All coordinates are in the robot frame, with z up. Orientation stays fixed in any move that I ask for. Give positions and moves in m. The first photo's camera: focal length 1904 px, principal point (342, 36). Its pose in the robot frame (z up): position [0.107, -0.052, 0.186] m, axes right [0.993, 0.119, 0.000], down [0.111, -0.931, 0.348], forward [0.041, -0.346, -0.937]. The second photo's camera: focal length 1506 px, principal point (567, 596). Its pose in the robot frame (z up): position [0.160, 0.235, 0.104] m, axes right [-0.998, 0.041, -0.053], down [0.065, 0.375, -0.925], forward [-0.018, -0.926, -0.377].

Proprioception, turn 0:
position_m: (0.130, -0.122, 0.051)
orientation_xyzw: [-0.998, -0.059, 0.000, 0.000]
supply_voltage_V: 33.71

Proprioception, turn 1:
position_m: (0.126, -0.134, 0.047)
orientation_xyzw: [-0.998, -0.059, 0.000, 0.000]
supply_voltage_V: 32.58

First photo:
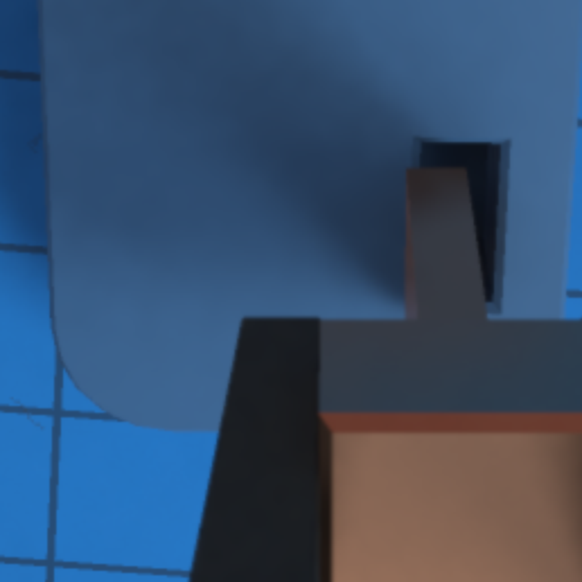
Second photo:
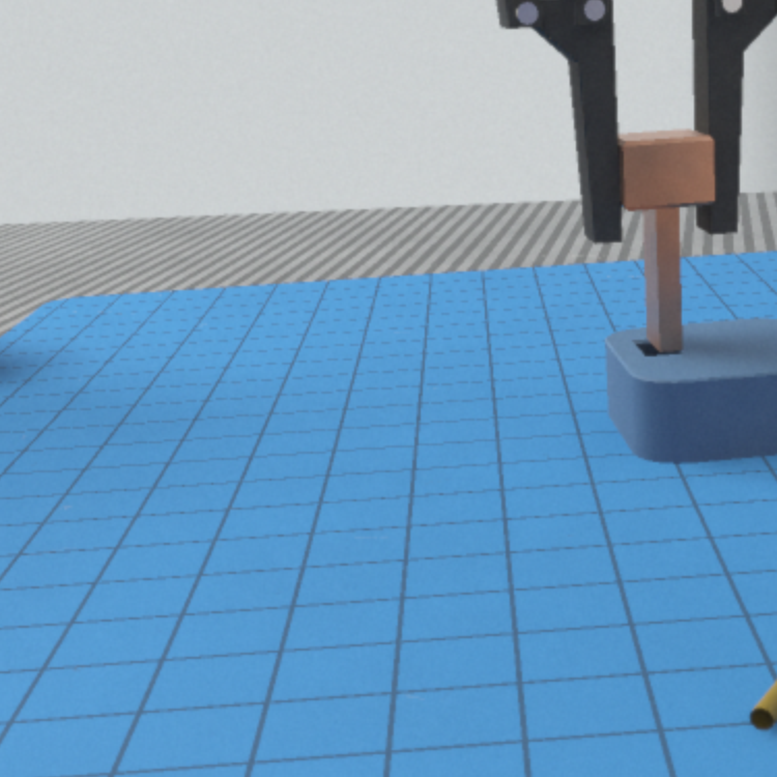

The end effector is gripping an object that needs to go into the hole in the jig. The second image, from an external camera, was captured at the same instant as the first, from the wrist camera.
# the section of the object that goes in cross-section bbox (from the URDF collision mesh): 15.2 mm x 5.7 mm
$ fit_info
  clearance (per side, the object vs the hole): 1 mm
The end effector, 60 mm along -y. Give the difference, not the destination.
(0.000, -0.060, 0.000)
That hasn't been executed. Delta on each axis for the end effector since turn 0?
(-0.004, -0.012, -0.004)
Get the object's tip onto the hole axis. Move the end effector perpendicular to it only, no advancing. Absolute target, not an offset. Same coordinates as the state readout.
(0.128, -0.132, 0.047)
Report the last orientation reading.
[-0.998, -0.059, 0.000, 0.000]
